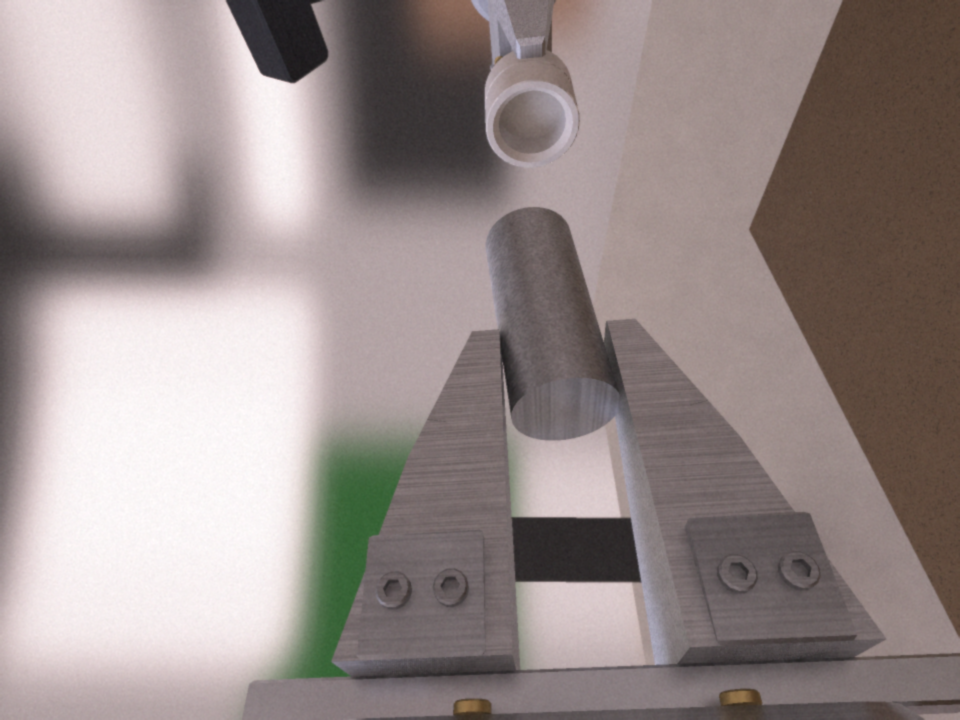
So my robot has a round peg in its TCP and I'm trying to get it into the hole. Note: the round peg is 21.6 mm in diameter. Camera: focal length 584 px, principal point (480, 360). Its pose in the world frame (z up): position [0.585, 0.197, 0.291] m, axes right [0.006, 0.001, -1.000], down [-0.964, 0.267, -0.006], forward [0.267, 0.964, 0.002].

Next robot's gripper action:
Tilt the round peg's back end 5° left, pivoting on its tip. Move the round peg 5.0 mm right and 4.9 mm farther from the camera. Then push it straight in.
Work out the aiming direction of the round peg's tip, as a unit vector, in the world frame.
[0.91, 0.40, 0.10]
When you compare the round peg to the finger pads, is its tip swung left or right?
Left
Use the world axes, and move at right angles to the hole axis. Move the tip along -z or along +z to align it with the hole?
-z
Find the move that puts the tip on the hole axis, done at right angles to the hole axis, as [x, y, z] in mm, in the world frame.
[-1.5, 3.7, -5.8]
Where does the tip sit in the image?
(528, 242)
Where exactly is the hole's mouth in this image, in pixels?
(532, 126)
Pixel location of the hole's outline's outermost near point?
(529, 94)
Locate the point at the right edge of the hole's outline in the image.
(566, 121)
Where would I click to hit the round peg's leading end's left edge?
(486, 250)
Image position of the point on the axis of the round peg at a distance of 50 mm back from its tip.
(564, 406)
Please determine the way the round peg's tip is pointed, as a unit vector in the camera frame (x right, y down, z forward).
[-0.09, -0.77, 0.63]
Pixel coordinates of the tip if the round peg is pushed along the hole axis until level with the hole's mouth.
(515, 115)
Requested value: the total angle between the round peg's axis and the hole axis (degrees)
5°
